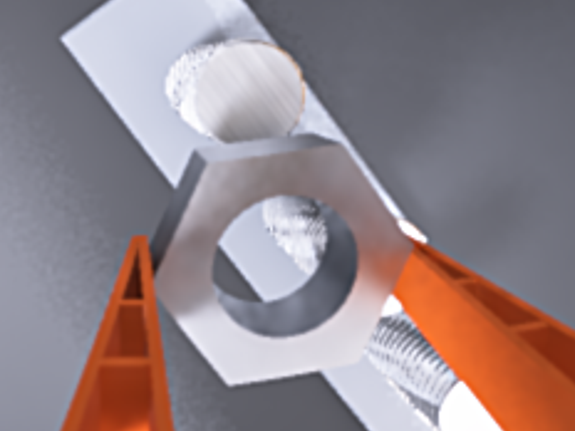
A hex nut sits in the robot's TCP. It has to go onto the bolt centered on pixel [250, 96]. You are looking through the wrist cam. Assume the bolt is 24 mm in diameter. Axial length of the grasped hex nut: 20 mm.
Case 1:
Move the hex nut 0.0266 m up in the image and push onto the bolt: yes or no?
Yes. It's already straight, so go ahead.
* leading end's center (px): (262, 240)
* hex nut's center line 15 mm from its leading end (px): (279, 260)
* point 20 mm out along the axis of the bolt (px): (270, 101)
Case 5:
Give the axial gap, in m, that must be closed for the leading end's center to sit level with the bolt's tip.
Unclear from nearly end-on: probably 0.0000 to 0.0180 m. A side view would help.
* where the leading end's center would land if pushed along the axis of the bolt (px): (249, 225)
